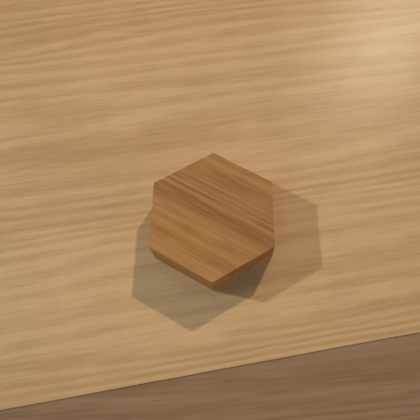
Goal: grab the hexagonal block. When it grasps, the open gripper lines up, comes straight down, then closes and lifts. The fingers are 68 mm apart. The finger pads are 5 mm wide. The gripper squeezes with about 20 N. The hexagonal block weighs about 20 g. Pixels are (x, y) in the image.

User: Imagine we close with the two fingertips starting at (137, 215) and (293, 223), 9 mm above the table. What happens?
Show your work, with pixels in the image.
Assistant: Way in: clear.
The fingers overlap it by 6 mm from their tips.
Width at the pads: 50 mm
Once gripped, the pads press on it head-on.
Weight: about 20 g
Center of mass: (213, 220), 1 mm horizontally from the middle of where it's gripped
The pads can hold that.
Answer: It's held firmly, and lifts cleanly.
